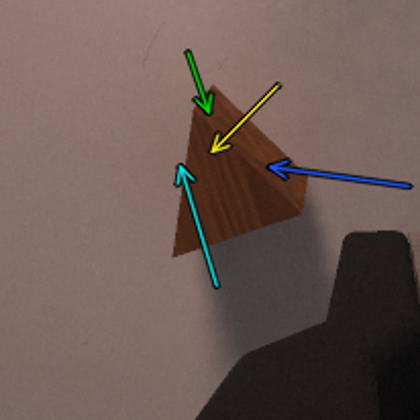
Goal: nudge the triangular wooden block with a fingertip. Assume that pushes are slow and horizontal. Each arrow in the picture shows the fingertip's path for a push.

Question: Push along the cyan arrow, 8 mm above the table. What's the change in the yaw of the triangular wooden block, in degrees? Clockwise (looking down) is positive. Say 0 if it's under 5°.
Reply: 42
